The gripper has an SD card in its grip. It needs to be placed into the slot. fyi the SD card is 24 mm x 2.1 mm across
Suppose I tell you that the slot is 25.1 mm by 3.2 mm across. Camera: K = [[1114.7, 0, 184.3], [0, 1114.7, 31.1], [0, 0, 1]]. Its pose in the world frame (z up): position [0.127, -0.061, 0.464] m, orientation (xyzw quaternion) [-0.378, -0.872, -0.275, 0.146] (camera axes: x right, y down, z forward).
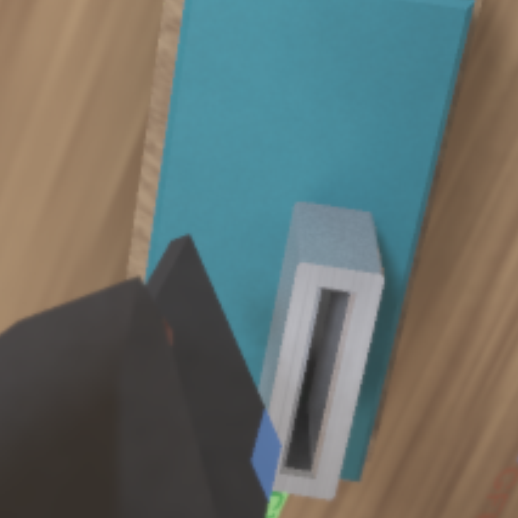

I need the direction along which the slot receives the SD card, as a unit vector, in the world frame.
[-0.34, 0.40, -0.85]
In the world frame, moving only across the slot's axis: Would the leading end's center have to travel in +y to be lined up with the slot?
yes
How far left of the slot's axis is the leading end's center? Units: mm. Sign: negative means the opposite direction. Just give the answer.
9
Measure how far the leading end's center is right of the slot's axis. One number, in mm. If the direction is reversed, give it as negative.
-9
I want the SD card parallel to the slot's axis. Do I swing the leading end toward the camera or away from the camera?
toward
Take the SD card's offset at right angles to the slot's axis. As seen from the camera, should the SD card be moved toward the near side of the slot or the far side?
far
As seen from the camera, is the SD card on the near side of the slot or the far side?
near
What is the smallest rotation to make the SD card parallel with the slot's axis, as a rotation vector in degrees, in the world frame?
[-11, -1, 4]
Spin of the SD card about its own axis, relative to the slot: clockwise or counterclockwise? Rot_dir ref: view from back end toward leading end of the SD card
counterclockwise
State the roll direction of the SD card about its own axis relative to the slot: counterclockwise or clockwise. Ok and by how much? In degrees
counterclockwise, 32°
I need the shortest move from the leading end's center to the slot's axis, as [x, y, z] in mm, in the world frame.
[2.8, 15.7, 6.2]
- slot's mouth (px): [316, 386]
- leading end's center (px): [227, 342]
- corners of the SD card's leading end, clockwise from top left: [171, 239], [190, 232], [282, 444], [263, 449]
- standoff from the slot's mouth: 12 mm
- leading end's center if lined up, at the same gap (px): [321, 458]
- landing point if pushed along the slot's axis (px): [230, 278]
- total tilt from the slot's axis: 12°
